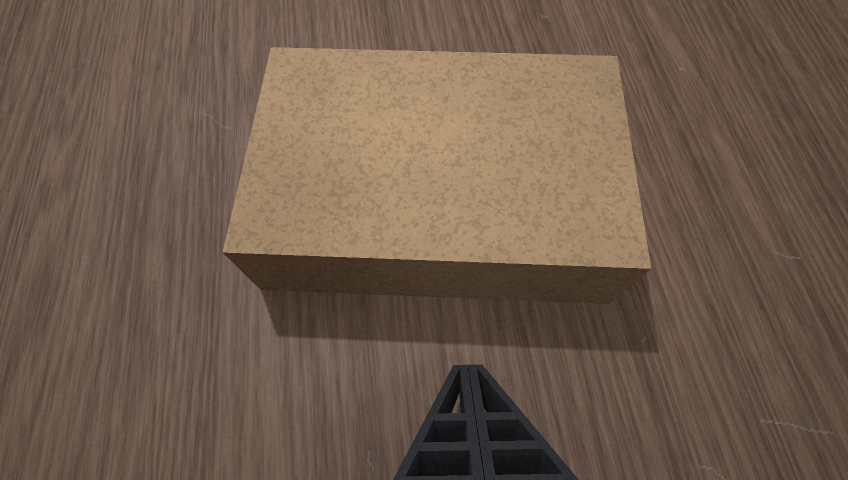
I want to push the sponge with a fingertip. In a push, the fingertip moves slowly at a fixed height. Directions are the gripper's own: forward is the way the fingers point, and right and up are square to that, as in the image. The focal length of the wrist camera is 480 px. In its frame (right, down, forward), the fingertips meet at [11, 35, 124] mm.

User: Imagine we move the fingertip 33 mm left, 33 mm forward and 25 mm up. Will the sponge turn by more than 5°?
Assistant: Yes
